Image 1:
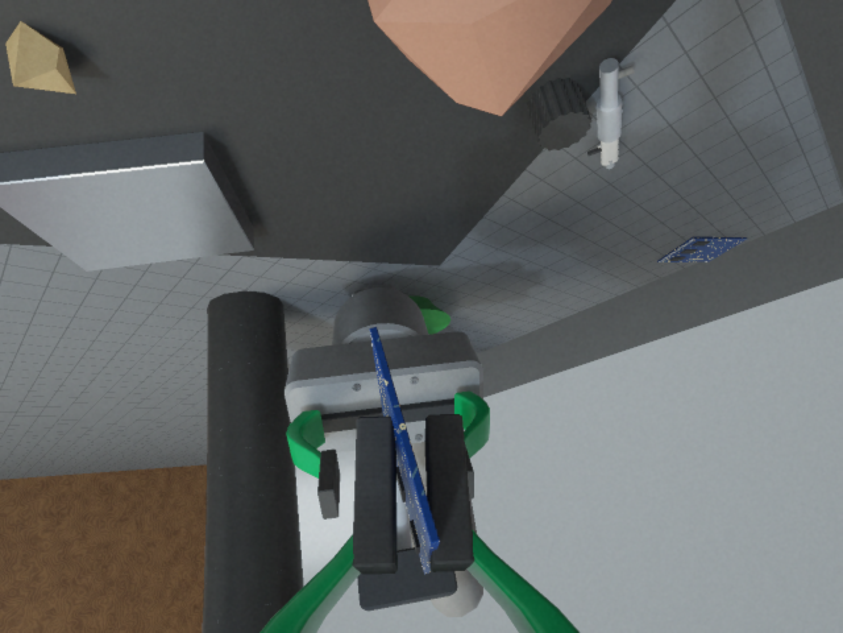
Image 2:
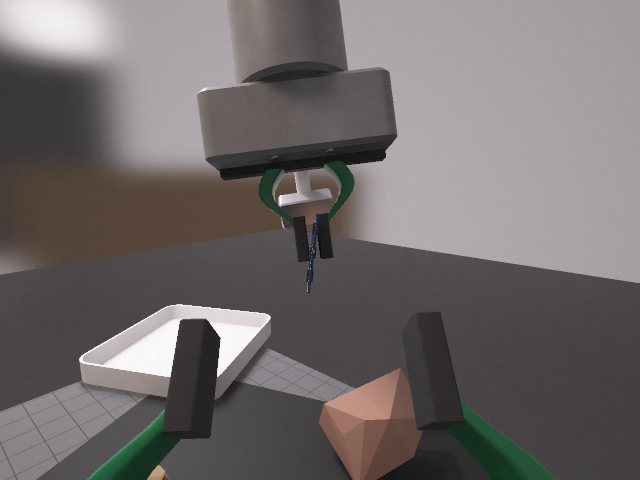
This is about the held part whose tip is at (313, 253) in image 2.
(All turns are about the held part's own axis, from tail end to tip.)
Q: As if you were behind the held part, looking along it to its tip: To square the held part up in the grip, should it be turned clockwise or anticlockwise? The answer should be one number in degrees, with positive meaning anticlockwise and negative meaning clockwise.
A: -15
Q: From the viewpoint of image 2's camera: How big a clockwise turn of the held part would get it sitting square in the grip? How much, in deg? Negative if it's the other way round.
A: -15
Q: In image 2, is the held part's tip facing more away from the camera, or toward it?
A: toward
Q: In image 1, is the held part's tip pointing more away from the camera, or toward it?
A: away
